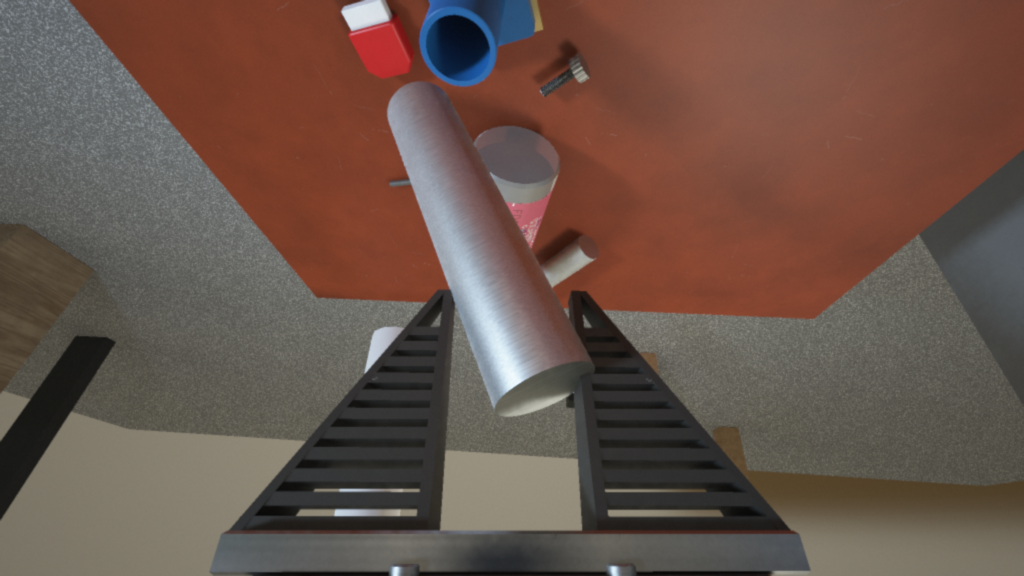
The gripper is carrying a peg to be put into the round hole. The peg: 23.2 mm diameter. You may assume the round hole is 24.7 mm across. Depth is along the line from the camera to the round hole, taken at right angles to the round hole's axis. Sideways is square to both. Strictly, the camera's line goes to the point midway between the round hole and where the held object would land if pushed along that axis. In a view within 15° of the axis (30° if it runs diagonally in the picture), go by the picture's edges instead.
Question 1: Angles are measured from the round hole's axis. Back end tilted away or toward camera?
toward
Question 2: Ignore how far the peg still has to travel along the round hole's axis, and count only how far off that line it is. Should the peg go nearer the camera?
Yes
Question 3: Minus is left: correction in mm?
6.4 mm
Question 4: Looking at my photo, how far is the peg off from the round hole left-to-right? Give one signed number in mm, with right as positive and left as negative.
-6.4 mm
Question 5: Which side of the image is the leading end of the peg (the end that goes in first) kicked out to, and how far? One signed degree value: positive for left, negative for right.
22°
